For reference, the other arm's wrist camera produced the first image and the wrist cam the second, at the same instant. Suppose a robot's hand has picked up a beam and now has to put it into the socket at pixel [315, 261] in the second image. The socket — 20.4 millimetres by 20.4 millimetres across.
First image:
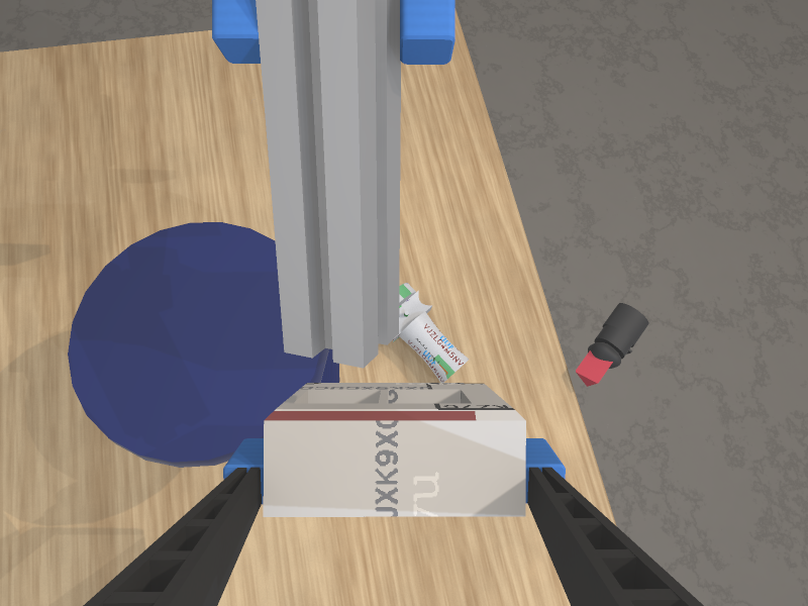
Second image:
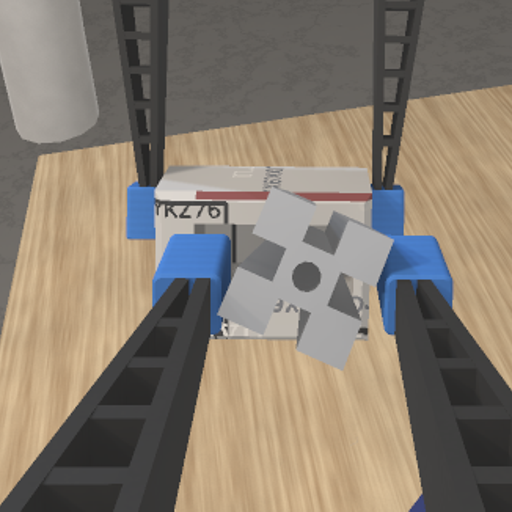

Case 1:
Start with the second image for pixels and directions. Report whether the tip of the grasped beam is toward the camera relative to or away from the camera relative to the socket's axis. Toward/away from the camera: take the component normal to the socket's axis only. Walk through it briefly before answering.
The second image: tip at (308, 244), socket at (315, 261)
The first image: tip at (344, 342), socket at (340, 395)
Let g be the gap along the axis, d the offset away from the second image's camera, and s the offset to the right in the second image
s ≈ -2.0 mm
In the second image it looks -4.0 mm out along the axis: 0.42 g + 0.91 d + 0.01 s = -4.0
In the first image it looks 12.4 mm out along the axis: 0.98 g + 0.18 d + 0.02 s = 12.4
Solving: g = 14.7 mm, d = -11.2 mm
So: Toward
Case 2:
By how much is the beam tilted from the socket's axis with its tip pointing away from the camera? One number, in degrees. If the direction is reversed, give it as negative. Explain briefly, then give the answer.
Tip at (308, 244)
50 mm back along its center line: (307, 261)
If it were straight, that would be at (306, 359)
The difference has a component of 89.1 px toward the camera
At about 5.08 px/mm, that's 89.1 / 5.08 = 17.5 mm
Its back end leans asin(17.5 / 50) = 20° that way, so its tip points away from the camera
So: 20
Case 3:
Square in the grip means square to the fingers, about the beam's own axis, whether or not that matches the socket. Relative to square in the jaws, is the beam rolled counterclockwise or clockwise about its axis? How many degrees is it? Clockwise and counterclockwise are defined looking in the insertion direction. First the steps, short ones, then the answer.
Across its tip, its midline runs from (271, 228) to (345, 260)
Square in the fingers, that would run from (268, 244) to (348, 244)
So it's rolled about 22° clockwise
So: Clockwise, 22°
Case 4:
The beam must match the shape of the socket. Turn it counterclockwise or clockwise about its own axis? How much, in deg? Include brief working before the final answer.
Across its tip, its midline runs from (271, 228) to (345, 260)
Matched to the socket, that would run from (268, 243) to (348, 244)
So it's rolled about 22° clockwise
So: Counterclockwise, 22°
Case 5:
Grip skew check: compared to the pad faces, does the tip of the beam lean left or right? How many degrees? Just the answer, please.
0°
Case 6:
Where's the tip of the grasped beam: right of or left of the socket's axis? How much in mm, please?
Left, 2.0 mm
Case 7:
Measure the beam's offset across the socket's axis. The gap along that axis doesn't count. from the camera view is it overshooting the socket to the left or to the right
to the left
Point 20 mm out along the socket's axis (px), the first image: (340, 319)
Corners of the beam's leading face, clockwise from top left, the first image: (284, 352), (328, 321), (399, 333), (363, 368)
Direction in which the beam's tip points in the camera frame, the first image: [-0.01, 0.94, 0.34]
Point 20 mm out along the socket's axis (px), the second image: (316, 297)
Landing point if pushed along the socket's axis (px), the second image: (308, 221)
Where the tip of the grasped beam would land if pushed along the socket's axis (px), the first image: (343, 404)
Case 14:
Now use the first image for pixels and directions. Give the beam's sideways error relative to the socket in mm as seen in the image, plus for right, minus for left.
+0.9 mm
